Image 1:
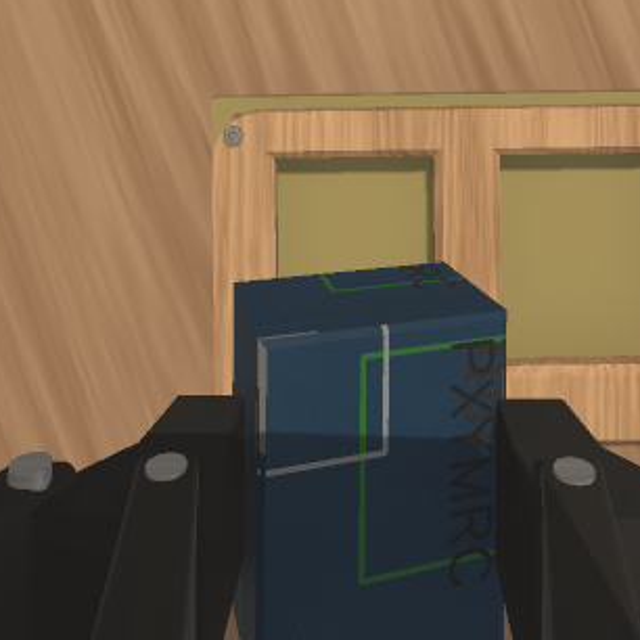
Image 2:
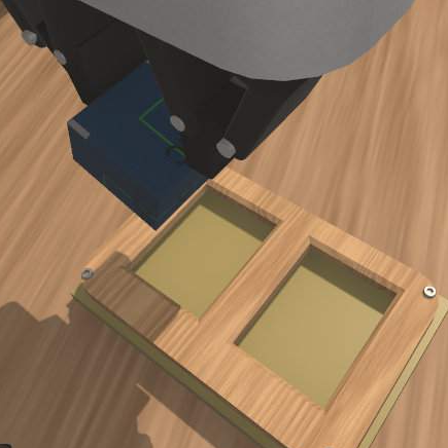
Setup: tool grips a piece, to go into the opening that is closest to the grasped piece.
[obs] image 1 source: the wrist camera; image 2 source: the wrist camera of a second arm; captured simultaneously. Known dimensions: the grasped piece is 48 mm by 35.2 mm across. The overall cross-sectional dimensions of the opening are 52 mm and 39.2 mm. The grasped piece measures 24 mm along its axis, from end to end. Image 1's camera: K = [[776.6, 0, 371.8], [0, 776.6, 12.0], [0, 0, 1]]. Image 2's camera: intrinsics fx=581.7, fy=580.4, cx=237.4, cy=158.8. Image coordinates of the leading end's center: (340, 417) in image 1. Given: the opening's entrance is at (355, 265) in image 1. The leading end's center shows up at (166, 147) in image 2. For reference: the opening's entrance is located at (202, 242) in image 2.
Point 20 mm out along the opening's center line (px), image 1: (353, 294)
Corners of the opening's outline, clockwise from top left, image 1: (273, 159), (434, 157), (437, 370), (276, 372)
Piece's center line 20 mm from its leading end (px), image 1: (379, 489)
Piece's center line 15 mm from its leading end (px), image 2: (169, 124)
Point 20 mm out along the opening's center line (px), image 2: (195, 215)
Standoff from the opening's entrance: 63.5 mm
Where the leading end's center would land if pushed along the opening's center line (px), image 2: (194, 248)
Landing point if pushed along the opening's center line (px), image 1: (351, 281)
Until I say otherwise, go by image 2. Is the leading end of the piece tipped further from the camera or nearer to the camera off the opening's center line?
Further
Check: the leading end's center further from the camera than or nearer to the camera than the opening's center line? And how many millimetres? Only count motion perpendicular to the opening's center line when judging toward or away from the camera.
Nearer, 1.8 mm
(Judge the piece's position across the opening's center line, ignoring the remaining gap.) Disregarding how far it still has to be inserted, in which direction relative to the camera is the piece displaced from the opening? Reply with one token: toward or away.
toward
